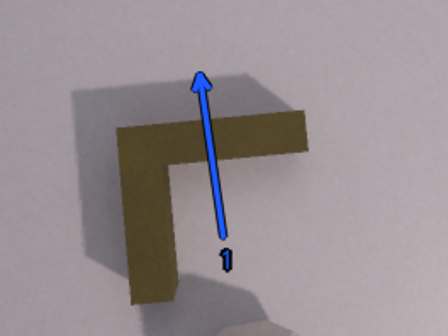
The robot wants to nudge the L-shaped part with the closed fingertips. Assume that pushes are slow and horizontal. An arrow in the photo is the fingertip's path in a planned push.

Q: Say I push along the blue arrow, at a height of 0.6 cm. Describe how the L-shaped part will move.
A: It slides, and turns counterclockwise by about 30° (seen from above).
